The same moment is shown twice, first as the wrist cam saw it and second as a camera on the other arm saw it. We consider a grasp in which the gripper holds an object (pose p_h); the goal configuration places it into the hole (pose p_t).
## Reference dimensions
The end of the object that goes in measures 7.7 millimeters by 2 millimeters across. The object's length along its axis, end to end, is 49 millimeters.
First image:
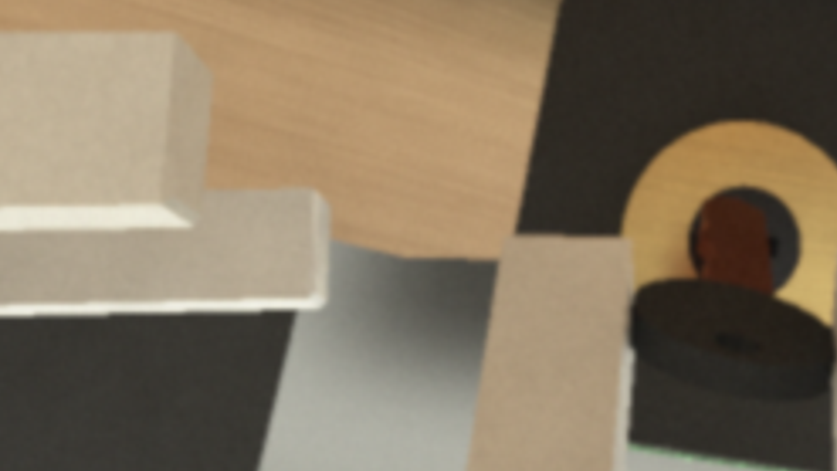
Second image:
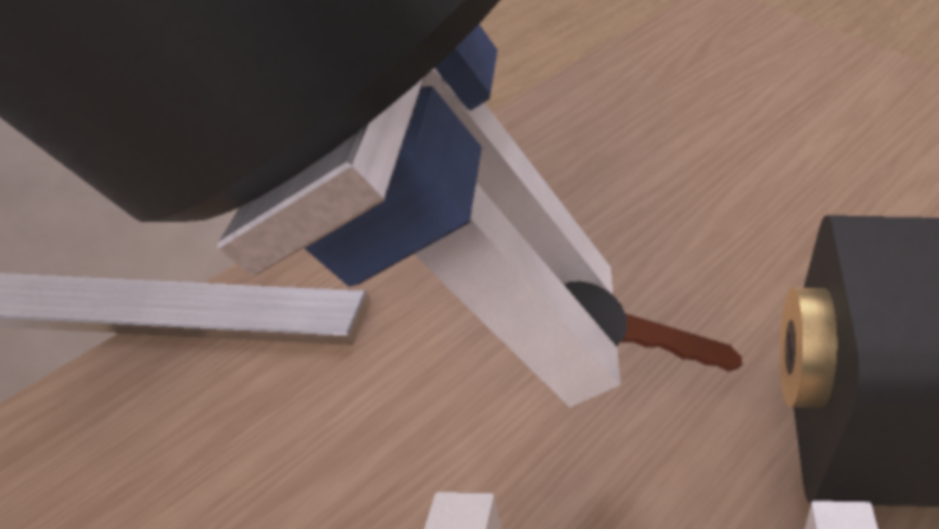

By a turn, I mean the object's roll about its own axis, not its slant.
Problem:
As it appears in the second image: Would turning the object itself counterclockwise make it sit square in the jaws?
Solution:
Yes

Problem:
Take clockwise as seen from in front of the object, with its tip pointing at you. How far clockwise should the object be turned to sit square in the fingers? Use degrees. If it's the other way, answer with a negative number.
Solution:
12
